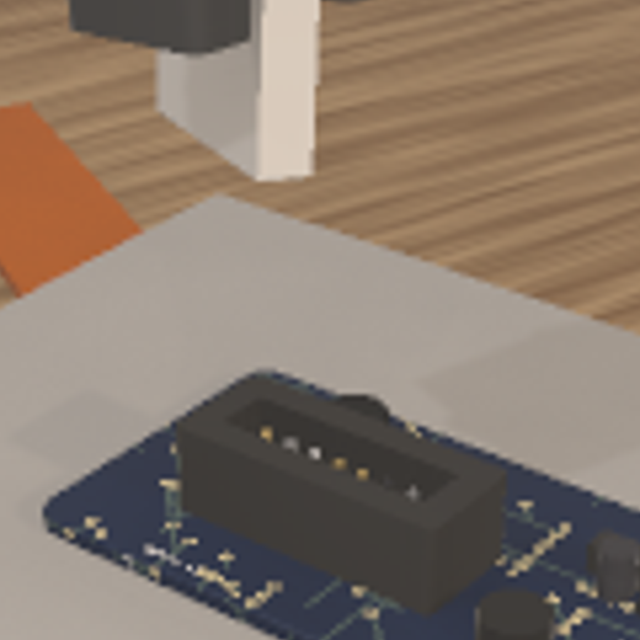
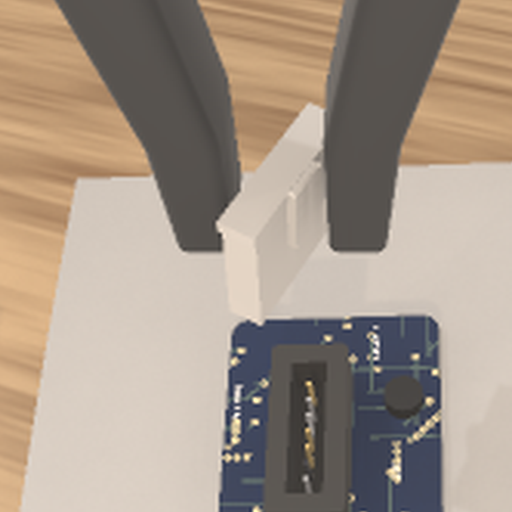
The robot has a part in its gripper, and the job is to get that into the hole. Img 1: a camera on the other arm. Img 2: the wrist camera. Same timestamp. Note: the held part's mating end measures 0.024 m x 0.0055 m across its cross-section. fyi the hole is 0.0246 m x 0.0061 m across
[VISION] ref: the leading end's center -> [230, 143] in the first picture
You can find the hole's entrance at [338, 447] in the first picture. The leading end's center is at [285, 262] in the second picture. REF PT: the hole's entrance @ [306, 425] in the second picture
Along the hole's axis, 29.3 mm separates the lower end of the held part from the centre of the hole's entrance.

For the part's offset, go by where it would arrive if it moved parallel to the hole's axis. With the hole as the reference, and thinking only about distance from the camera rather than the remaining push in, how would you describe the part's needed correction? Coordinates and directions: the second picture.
Closer to the camera

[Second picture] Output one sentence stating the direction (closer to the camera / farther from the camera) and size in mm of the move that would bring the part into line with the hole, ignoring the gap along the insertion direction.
Move it 12.6 mm closer to the camera.

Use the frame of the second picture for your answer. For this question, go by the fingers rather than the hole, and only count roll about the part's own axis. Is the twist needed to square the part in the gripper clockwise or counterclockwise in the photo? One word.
counterclockwise

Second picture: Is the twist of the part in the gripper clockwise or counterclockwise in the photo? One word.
clockwise

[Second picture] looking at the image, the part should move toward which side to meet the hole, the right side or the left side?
the left side

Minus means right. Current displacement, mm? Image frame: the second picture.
-2.9 mm

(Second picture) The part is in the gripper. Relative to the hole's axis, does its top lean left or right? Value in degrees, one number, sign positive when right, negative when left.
6

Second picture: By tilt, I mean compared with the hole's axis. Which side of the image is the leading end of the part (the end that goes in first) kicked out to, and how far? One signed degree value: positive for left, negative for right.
6°

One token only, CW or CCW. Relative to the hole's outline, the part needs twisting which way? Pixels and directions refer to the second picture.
CCW
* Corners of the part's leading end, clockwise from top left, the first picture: [156, 112], [207, 107], [312, 177], [257, 183]
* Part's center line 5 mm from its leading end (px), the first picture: [232, 93]
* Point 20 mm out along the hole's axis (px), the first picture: [340, 266]
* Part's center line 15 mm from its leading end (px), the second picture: [283, 200]
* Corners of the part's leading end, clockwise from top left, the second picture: [308, 203], [338, 216], [261, 327], [230, 312]
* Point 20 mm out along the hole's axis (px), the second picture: [291, 366]
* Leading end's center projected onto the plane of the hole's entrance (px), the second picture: [307, 359]
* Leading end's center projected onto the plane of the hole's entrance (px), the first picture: [235, 408]

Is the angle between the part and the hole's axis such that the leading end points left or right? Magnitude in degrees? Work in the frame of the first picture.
2 deg left
